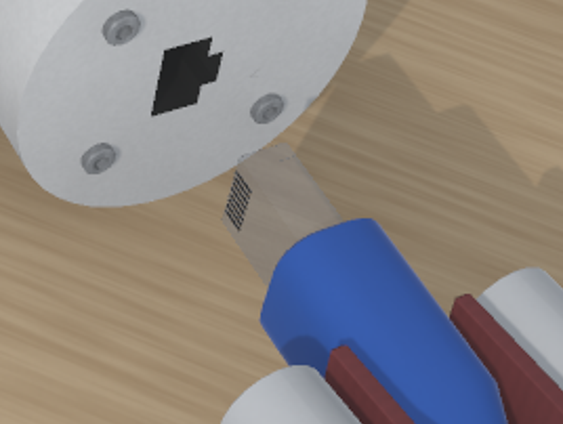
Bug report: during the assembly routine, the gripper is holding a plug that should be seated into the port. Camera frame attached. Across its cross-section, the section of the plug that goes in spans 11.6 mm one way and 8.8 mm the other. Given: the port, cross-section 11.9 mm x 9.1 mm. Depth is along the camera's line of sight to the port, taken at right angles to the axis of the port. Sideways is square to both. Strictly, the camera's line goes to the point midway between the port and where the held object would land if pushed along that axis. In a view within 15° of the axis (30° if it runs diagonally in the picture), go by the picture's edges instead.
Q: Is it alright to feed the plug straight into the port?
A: Yes. It's lined up and straight, so slide it straight in.
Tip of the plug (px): (252, 180)
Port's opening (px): (181, 77)
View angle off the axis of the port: 55.1 degrees
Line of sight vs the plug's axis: 59.4 degrees
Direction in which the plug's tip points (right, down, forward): [-0.45, -0.75, 0.49]
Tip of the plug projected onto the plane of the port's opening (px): (180, 77)
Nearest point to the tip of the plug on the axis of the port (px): (253, 180)
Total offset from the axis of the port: 0.1 mm
